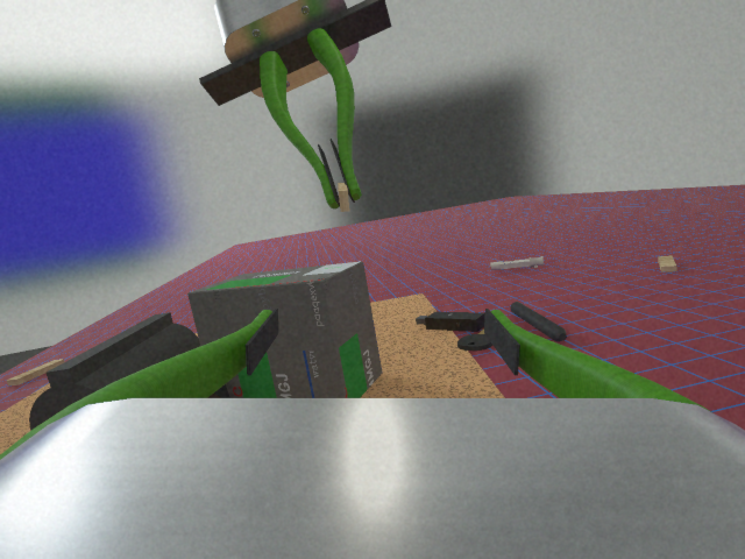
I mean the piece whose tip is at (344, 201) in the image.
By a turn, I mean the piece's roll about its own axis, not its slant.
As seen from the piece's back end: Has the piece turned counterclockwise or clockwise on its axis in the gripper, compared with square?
counterclockwise

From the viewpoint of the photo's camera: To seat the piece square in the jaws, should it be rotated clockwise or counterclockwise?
counterclockwise

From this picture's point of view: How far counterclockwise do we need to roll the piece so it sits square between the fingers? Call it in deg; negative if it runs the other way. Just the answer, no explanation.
18
